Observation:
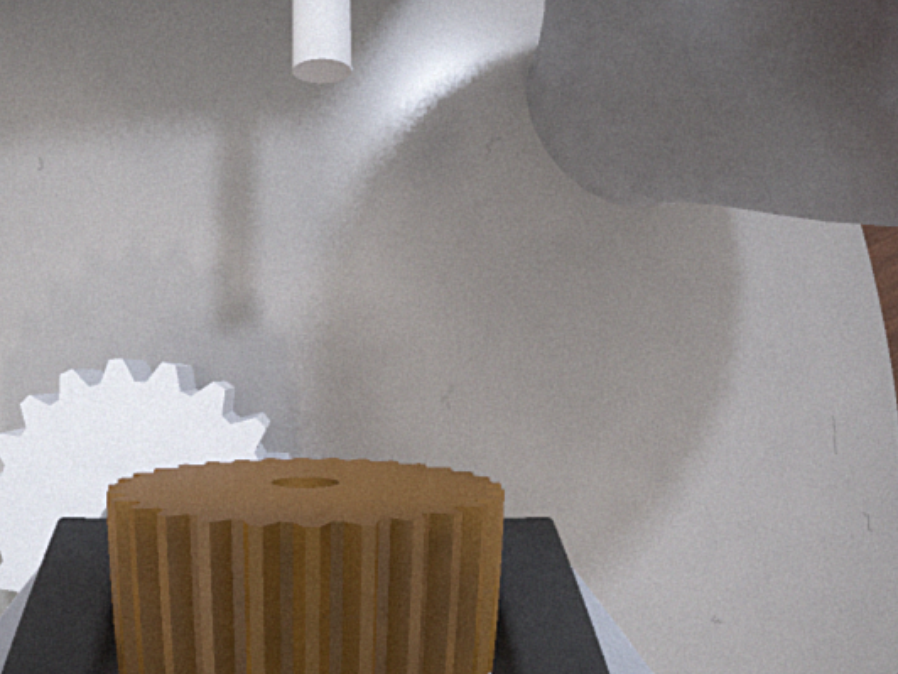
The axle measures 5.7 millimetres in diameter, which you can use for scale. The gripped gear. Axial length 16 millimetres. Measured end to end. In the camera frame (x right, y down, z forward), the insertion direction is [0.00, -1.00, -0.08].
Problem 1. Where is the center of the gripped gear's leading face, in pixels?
(305, 482)
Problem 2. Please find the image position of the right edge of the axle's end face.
(351, 71)
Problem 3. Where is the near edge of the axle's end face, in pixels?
(322, 58)
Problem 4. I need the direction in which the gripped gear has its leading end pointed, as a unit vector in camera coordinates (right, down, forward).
[0.00, -1.00, -0.08]
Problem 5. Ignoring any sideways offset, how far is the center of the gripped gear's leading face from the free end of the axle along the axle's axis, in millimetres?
39.1 mm
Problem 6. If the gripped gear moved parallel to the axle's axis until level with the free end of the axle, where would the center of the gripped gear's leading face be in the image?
(305, 56)
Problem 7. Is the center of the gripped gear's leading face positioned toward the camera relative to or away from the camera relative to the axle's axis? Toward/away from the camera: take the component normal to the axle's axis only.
Toward
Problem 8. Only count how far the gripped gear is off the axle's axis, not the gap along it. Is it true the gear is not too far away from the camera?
Yes
